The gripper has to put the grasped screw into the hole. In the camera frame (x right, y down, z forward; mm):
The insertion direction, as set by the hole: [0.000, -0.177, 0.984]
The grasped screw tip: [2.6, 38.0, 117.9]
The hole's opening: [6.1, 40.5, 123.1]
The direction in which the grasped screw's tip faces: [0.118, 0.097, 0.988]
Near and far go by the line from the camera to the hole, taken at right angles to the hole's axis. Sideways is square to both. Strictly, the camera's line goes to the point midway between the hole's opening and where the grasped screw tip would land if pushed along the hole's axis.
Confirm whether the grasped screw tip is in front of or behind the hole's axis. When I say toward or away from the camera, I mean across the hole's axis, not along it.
in front
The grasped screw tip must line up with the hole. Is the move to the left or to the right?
right
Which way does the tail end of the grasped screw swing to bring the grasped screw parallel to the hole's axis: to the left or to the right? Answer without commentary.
right
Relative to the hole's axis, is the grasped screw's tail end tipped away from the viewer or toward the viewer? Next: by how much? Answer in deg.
16° toward
